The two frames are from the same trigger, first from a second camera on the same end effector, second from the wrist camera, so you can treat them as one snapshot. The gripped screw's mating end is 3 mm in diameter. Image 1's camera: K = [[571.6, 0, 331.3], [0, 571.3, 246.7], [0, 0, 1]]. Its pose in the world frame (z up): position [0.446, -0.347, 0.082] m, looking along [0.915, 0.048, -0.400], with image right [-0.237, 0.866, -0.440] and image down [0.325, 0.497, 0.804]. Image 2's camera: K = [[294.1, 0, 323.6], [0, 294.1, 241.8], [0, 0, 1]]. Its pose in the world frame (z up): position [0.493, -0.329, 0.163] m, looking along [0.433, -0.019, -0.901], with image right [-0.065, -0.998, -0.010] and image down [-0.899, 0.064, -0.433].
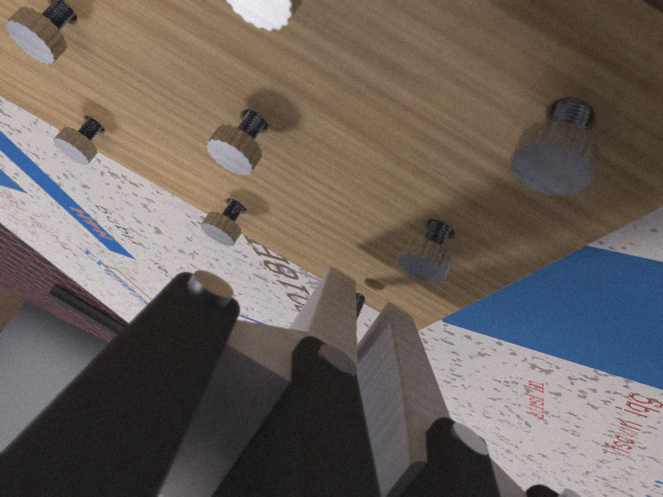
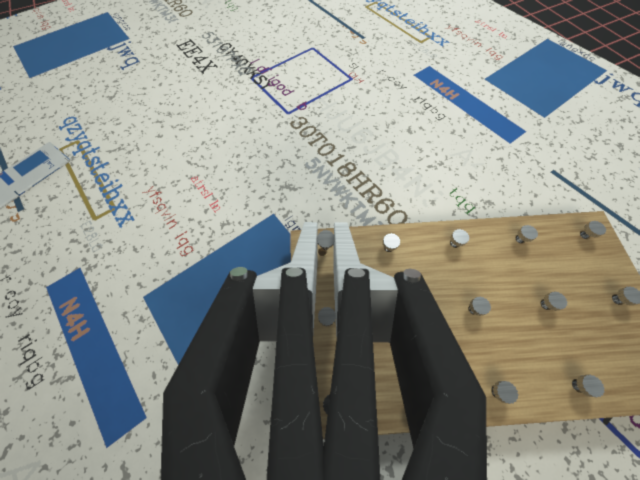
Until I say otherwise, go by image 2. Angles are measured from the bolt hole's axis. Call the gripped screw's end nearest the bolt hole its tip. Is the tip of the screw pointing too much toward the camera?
No

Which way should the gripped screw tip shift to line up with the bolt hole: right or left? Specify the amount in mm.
2 mm left

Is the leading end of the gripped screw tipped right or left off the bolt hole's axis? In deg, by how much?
0°

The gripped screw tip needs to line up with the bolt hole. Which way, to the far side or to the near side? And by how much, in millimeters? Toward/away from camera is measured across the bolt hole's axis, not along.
1 mm to the near side

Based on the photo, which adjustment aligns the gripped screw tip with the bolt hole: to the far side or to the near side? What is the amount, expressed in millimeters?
1 mm to the near side
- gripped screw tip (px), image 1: (358, 297)
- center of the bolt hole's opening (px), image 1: (374, 285)
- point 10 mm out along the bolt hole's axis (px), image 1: (352, 329)
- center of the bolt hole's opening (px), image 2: (322, 251)
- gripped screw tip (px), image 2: (325, 247)
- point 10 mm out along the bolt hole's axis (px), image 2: (321, 242)
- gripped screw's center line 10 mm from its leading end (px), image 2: (325, 242)
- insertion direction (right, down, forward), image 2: [0.01, 0.43, 0.90]
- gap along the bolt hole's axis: 4 mm
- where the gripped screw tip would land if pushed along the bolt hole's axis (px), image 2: (325, 250)
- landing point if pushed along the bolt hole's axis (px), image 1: (366, 281)

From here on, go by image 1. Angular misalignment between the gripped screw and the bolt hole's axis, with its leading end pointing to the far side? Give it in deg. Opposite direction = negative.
+13
